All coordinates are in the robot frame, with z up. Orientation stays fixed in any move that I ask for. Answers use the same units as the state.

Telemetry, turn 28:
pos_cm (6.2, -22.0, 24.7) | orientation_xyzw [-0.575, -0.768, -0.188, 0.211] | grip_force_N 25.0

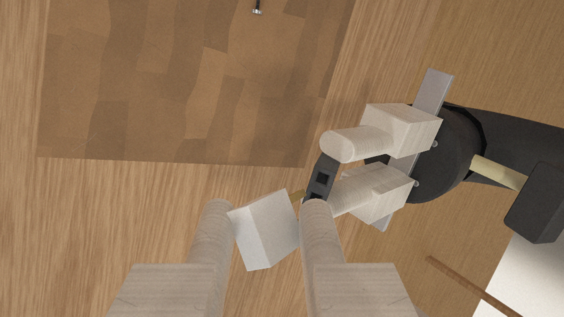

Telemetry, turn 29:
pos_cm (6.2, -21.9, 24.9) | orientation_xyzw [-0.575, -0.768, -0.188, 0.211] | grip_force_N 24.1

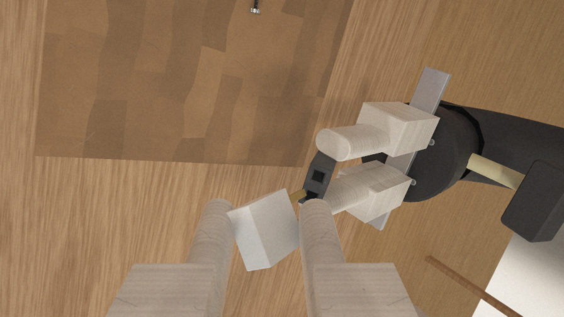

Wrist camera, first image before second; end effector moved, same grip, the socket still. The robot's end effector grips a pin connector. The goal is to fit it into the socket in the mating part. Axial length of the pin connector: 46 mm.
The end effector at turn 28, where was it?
(6.2, -22.0, 24.7)

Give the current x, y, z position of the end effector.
(6.2, -21.9, 24.9)

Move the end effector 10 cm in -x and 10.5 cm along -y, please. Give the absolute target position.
(-3.8, -32.4, 24.9)
